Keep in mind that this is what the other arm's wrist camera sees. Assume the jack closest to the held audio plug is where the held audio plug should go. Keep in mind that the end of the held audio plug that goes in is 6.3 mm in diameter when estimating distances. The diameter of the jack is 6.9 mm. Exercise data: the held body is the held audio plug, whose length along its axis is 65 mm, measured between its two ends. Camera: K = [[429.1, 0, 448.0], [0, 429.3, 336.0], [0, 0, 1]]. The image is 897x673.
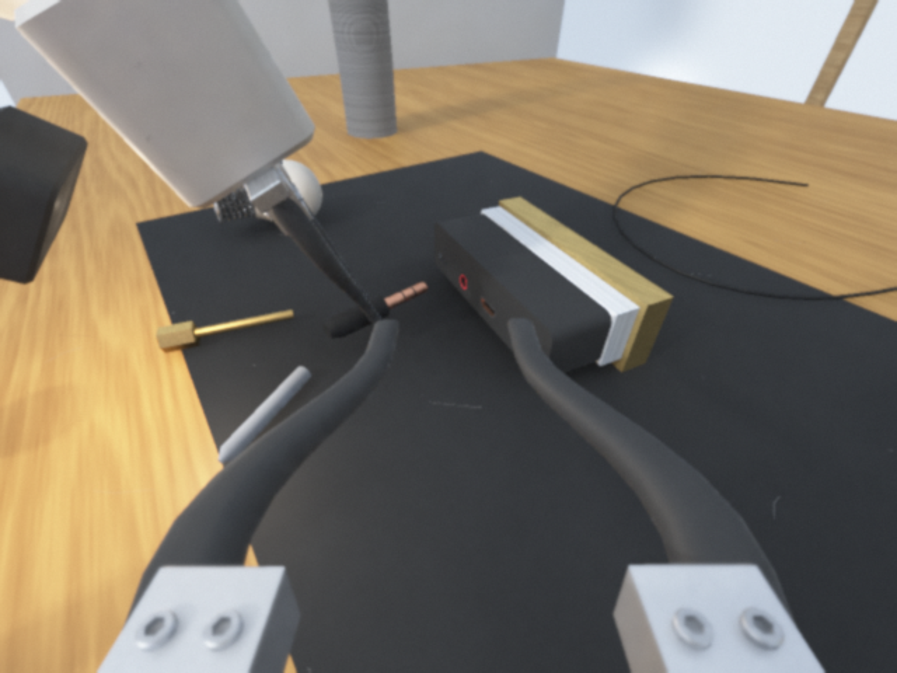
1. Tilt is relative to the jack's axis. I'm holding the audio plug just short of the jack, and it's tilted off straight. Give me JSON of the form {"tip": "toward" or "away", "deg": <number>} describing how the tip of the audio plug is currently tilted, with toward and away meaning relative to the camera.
{"tip": "away", "deg": 13}
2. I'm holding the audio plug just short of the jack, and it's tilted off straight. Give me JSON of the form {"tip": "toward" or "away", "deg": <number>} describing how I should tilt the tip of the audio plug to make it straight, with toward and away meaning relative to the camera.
{"tip": "toward", "deg": 13}
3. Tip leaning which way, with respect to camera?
Away from the camera.
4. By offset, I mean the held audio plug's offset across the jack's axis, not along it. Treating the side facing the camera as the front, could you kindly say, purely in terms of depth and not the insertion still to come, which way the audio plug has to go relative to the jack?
Toward the front
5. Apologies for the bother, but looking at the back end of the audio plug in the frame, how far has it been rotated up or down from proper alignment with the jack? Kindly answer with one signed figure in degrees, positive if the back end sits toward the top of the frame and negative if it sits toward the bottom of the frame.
-9°
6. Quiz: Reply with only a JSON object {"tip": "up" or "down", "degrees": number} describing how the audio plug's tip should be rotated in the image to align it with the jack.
{"tip": "down", "degrees": 9}
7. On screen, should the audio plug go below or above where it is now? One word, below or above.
below
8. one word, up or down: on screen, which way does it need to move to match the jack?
down
